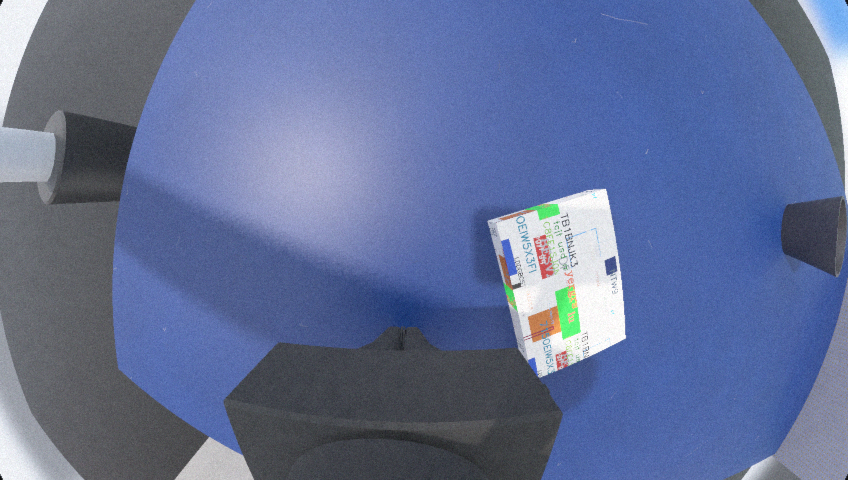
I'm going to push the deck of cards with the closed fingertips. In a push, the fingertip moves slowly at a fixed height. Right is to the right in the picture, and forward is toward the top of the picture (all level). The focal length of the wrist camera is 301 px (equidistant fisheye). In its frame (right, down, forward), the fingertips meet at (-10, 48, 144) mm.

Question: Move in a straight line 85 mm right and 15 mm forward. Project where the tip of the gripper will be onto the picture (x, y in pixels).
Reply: (567, 303)

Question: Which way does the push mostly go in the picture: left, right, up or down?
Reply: right

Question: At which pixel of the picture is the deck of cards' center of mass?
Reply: (565, 285)

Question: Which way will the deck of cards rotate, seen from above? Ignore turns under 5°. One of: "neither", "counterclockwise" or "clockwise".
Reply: counterclockwise
